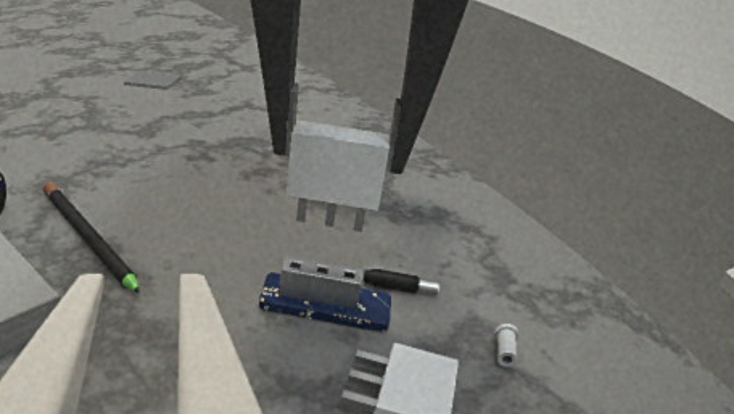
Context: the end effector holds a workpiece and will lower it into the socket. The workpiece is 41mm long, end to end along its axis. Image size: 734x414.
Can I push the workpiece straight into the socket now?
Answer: Yes. It's lined up and straight, so push it straight in.
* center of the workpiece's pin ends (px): (329, 224)
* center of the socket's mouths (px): (322, 269)
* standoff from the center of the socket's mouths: 22.7 mm
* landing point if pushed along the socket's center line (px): (322, 268)
